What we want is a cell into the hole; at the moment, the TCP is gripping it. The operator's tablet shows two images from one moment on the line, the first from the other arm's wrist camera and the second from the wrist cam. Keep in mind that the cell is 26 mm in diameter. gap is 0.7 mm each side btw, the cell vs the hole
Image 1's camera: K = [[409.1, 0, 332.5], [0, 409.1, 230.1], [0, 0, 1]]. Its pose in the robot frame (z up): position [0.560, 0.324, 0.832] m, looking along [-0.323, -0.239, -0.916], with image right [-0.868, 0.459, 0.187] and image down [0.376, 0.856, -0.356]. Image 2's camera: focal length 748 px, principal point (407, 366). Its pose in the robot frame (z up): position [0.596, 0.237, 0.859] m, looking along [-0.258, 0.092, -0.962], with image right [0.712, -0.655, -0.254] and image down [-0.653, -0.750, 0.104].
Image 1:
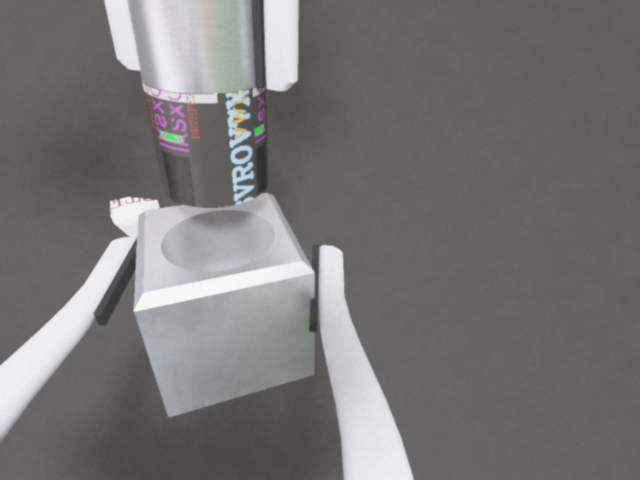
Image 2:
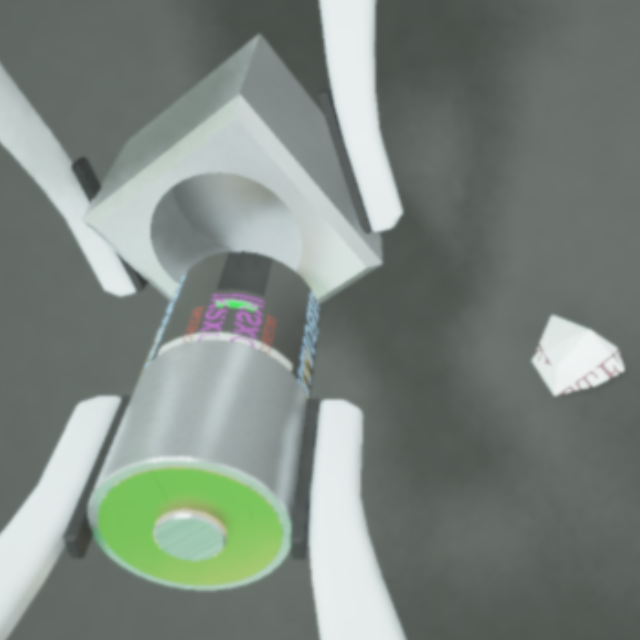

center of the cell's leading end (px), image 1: (217, 183)
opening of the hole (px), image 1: (219, 237)
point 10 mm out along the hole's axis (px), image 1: (214, 202)
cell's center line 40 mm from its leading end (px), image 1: (198, 5)
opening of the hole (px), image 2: (226, 242)
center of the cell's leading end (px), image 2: (247, 312)
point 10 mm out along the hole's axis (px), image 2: (219, 270)
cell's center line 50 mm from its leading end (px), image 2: (191, 531)
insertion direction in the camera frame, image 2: [-0.06, -0.62, 0.78]
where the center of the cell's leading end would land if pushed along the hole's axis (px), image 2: (253, 282)
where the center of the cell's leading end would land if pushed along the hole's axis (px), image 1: (222, 217)
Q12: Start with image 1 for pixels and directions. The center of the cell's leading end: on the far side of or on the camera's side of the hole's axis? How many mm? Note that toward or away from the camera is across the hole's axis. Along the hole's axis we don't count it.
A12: far side, 9.5 mm
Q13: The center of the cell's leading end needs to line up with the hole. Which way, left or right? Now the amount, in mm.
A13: left, 1.4 mm
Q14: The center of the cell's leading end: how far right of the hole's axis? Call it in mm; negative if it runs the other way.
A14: +1.4
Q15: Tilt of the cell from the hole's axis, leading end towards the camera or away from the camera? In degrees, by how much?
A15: away, 1°
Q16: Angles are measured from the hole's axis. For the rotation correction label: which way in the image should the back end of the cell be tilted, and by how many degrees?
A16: Left, 2°
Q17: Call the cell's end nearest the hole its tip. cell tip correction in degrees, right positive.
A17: 2
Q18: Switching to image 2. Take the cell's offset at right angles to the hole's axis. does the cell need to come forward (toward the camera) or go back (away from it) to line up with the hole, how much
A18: forward, 7.2 mm
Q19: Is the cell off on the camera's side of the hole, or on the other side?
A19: the other side
